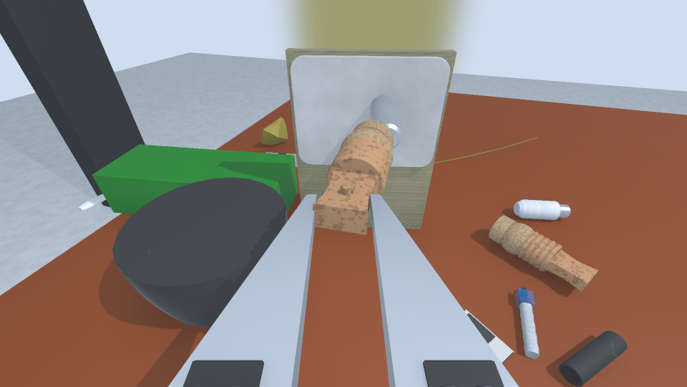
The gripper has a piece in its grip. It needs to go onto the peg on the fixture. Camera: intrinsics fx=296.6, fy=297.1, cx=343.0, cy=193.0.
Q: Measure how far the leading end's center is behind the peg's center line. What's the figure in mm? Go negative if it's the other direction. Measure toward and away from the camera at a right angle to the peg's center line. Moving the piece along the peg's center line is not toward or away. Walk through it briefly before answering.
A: Leading end at (372, 140), peg at (387, 138)
Gap along the axis ≈ 5.0 mm
Pushed straight on, it lands at (371, 137)
Its miss has a component of 3.0 px toward the viewer
Scale that way ≈ 1.41 px/mm
Offset = 3.0 / 1.41 = 2.1 mm
Answer: -2.1
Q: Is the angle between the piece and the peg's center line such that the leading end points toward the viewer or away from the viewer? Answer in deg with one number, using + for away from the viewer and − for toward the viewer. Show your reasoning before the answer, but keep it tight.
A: Leading end at (372, 140)
50 mm back along its center line: (356, 179)
If it were straight, that would be at (374, 184)
The difference has a component of 6.7 px toward the viewer
At about 1.68 px/mm, that's 6.7 / 1.68 = 4.0 mm
Its back end leans asin(4.0 / 50) = 5° that way, so its leading end points away from the viewer
Answer: +5
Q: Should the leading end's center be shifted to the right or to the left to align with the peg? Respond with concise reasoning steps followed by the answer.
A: Leading end at (372, 140), peg at (387, 138)
Gap along the axis ≈ 5.0 mm
Pushed straight on, it lands at (371, 137)
Its miss has a component of 14.8 px to the left
Scale that way ≈ 1.55 px/mm
Offset = 14.8 / 1.55 = 9.5 mm
Answer: right
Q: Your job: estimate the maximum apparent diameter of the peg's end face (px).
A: 24 px
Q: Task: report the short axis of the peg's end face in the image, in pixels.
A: 21 px
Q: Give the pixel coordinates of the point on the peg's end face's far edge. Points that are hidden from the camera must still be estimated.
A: (387, 149)
